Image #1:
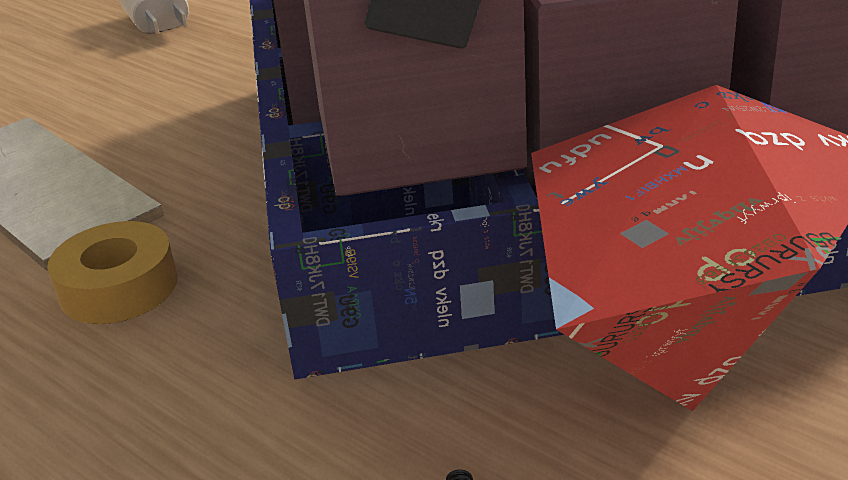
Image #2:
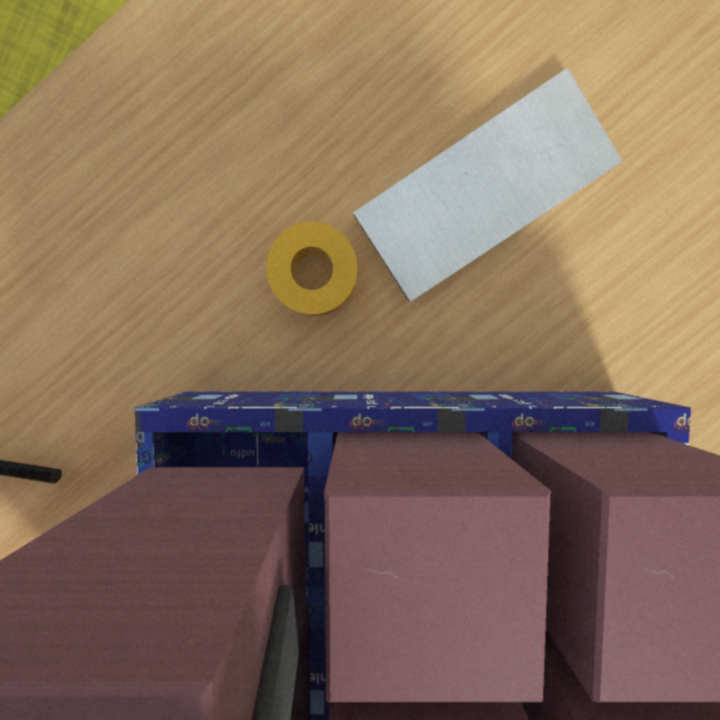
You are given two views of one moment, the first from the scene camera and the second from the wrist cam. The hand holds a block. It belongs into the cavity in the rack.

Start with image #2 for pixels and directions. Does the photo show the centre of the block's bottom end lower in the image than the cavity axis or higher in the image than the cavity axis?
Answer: lower
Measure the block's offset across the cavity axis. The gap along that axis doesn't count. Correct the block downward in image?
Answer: No
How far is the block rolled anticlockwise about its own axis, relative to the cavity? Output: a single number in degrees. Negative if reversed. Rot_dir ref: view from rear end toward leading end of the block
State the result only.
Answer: 0
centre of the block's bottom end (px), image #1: [417, 140]
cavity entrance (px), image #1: [390, 167]
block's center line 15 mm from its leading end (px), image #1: [412, 87]
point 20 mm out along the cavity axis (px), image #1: [383, 98]
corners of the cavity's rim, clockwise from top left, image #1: [289, 138], [464, 113], [505, 201], [302, 232]
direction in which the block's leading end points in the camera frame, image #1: [0.07, 0.83, 0.56]
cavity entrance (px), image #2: [231, 507]
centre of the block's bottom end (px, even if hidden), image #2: [229, 540]
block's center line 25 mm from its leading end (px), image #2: [198, 589]
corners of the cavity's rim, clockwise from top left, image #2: [152, 432], [307, 432], [309, 581], [158, 581]
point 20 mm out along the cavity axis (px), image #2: [209, 537]
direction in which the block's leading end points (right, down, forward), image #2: [0.00, -0.08, 1.00]
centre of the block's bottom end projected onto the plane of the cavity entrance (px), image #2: [235, 531]
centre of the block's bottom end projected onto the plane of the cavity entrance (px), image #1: [418, 161]
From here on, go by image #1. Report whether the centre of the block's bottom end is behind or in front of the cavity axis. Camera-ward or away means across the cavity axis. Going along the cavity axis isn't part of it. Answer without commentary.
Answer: behind
